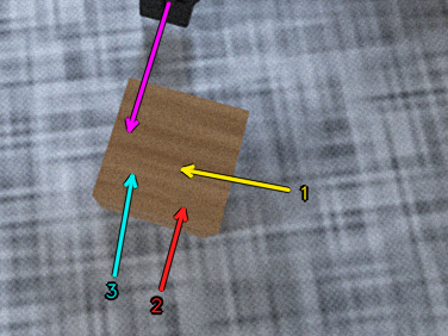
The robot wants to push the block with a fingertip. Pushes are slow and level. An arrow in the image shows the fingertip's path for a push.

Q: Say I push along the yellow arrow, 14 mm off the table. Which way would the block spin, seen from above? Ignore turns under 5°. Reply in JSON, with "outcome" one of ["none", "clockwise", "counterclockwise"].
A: {"outcome": "none"}
